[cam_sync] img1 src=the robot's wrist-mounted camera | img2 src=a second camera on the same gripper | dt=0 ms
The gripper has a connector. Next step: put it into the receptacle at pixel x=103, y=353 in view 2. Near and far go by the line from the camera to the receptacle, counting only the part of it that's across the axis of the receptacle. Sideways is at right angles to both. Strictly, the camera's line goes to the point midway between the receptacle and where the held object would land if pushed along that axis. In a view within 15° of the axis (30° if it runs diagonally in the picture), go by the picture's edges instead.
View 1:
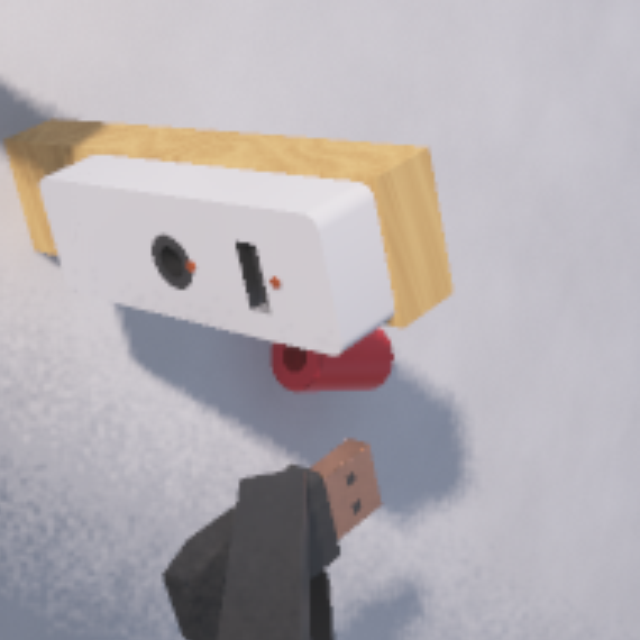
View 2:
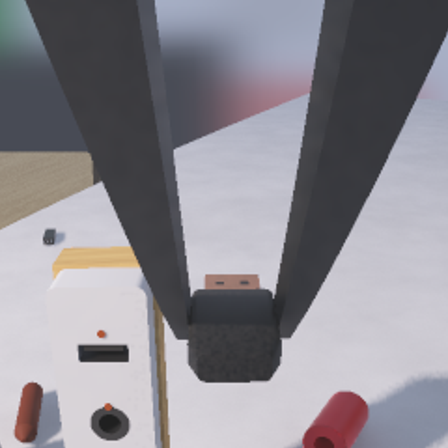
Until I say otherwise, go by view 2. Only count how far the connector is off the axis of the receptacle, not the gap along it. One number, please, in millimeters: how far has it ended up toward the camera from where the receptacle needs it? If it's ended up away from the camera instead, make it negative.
+24.6 mm
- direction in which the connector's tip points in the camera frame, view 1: [0.67, -0.37, 0.64]
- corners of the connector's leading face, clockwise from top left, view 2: (204, 273), (258, 273), (258, 292), (205, 292)
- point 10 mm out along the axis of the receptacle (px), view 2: (96, 373)
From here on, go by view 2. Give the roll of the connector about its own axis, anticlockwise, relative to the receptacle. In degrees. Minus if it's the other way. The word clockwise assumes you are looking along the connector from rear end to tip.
0
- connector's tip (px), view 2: (231, 283)
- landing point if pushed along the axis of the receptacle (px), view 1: (372, 466)
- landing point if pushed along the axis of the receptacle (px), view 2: (231, 280)
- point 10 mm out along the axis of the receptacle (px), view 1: (208, 304)
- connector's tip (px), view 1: (366, 471)
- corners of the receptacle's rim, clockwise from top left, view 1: (234, 240), (255, 244), (271, 314), (250, 310)
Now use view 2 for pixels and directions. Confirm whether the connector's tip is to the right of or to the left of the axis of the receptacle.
right
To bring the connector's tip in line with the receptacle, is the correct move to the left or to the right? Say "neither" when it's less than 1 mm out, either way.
left
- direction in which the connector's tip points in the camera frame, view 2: [0.04, -0.41, 0.91]
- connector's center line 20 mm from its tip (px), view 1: (281, 537)
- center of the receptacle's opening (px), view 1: (253, 278)
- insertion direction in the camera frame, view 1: [0.67, -0.36, 0.65]
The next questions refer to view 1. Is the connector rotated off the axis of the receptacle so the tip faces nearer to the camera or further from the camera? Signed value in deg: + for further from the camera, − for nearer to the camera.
0
